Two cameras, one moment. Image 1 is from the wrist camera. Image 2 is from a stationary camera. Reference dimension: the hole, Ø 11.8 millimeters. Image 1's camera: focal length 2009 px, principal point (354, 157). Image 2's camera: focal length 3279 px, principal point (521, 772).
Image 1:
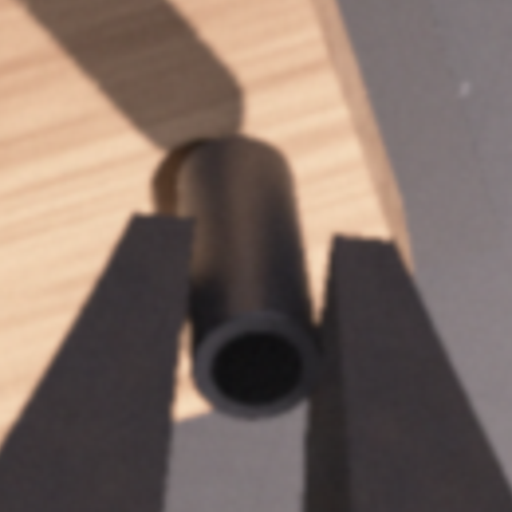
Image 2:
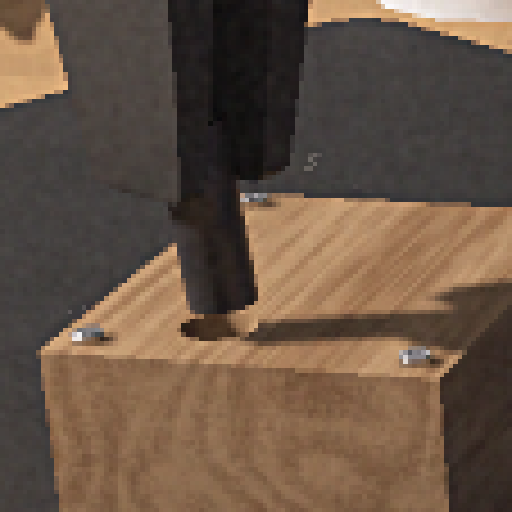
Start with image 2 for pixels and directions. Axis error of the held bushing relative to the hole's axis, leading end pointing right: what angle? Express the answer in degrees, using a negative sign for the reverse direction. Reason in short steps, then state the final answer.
Leading end at (223, 302)
10 mm back along its center line: (211, 237)
If it were straight, that would be at (216, 237)
The difference has a component of 5.5 px left
At about 6.93 px/mm, that's 5.5 / 6.93 = 0.8 mm
Its back end leans asin(0.8 / 10) = 5° that way, so its leading end points right
Final answer: +5
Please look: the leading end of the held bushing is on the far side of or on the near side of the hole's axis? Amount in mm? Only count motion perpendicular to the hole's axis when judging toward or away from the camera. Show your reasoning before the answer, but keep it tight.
Image 2: leading end at (223, 302), hole at (219, 326)
Image 1: leading end at (236, 185), hole at (211, 194)
Let g be the gap along the axis, d the offset away from image 2's camera, and s the offset to the right in image 2
s ≈ 1.0 mm
In image 2 it looks 3.5 mm out along the axis: 0.94 g + 0.34 d = 3.5
In image 1 it looks 2.3 mm across the axis (right is positive): -0.72 d - 0.7 s = 2.3
Solving: g = 5.2 mm, d = -4.2 mm
Final answer: near side, 4.2 mm
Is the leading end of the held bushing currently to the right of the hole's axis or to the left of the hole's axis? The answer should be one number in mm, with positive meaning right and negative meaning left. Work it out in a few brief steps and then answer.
Leading end at (223, 302), hole at (219, 326)
Gap along the axis ≈ 5.2 mm
Pushed straight in, it lands at (227, 335)
Its miss has a component of 6.8 px right
Scale that way ≈ 6.8 px/mm
Offset = 6.8 / 6.8 = 1.0 mm
Final answer: +1.0
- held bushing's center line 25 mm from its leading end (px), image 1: (254, 346)
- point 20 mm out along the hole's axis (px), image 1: (211, 303)
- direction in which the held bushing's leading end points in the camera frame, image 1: [-0.11, -0.50, 0.86]
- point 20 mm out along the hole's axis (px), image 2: (205, 197)
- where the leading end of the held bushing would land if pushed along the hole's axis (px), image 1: (236, 159)
